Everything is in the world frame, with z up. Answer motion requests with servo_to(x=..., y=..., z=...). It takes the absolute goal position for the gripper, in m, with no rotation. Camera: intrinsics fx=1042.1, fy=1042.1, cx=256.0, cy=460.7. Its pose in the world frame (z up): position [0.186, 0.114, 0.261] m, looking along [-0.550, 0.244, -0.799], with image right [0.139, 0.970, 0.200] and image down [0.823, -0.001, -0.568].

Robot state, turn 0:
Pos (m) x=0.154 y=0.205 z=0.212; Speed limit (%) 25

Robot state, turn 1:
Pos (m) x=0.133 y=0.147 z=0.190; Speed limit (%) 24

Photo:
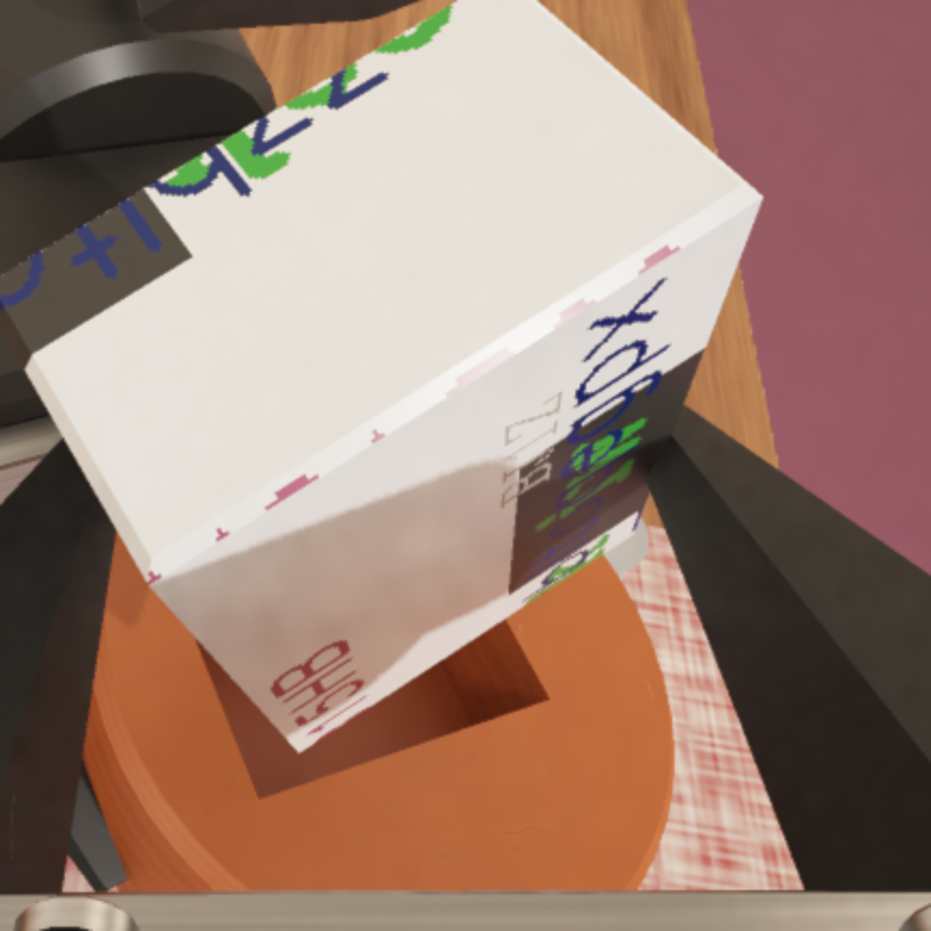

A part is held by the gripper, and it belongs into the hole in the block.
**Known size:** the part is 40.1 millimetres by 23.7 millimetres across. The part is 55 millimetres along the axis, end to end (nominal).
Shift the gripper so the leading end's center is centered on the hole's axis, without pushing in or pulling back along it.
servo_to(x=0.132, y=0.153, z=0.189)
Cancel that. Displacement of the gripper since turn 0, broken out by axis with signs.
x=-0.021 y=-0.058 z=-0.022
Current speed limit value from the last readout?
24%
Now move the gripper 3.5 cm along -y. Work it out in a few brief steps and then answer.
Now at x=0.133 y=0.147 z=0.190
Move by x=0.000 y=-0.035 z=0.000
x: 0.133 + 0.000 = 0.133
y: 0.147 - 0.035 = 0.112
z: 0.190 + 0.000 = 0.190
Answer: servo_to(x=0.133, y=0.112, z=0.190)
